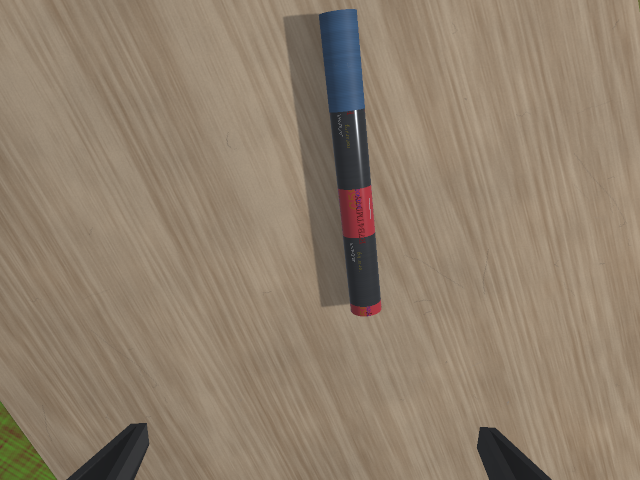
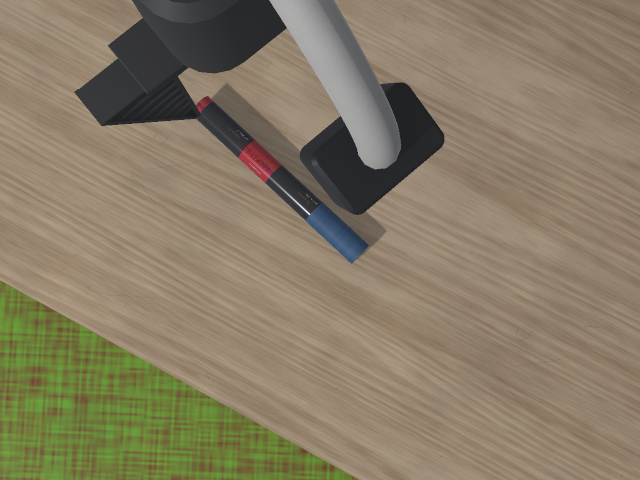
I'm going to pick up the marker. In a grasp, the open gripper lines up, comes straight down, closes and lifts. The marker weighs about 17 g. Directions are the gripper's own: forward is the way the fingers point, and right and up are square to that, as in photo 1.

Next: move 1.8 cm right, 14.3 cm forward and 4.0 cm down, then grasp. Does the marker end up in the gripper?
Yes
